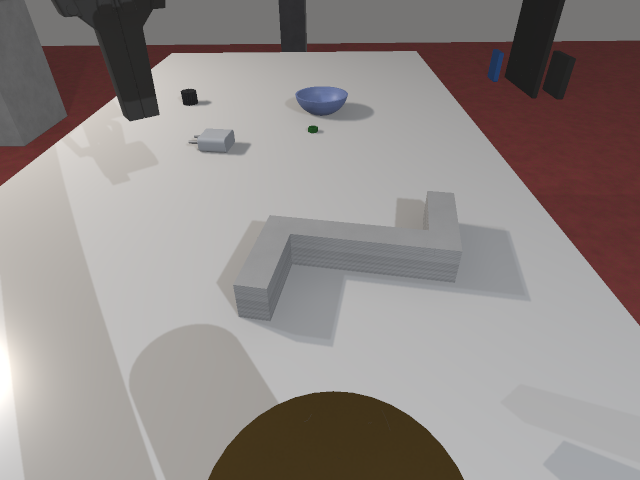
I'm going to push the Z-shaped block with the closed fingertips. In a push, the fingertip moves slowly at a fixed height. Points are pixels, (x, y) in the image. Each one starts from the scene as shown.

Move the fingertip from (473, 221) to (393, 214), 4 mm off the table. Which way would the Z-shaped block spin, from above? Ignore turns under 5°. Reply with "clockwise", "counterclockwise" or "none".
counterclockwise

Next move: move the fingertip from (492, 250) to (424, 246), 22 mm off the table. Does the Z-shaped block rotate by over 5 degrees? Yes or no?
No

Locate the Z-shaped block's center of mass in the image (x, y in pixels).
(358, 247)

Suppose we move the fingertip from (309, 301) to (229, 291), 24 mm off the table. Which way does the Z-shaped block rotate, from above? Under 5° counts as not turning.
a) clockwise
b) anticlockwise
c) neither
a

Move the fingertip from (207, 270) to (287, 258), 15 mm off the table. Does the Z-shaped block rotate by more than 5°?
No

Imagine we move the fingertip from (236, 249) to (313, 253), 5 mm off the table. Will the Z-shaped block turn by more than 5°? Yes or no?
No

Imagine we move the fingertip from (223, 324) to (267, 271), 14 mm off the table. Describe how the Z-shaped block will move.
It slides, and turns clockwise by about 15° (seen from above).

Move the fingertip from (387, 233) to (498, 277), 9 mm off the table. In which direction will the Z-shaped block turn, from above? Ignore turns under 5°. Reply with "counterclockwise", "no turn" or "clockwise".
clockwise

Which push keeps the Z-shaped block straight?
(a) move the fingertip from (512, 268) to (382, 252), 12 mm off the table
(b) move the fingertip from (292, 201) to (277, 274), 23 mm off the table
(a)
